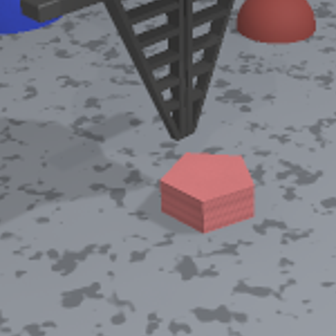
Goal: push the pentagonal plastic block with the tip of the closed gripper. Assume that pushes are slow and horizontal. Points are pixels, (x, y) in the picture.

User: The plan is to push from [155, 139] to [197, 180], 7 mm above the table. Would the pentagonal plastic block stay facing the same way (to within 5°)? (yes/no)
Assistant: yes
